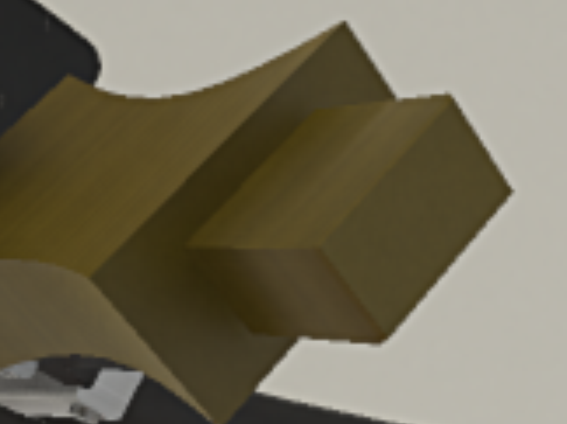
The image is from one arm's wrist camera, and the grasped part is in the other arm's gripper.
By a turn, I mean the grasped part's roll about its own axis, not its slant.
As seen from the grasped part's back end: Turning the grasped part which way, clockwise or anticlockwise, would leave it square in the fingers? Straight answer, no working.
Clockwise

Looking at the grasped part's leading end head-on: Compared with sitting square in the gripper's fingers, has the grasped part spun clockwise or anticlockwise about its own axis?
Clockwise

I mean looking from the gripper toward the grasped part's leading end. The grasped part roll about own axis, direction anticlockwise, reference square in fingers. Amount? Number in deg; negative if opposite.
17
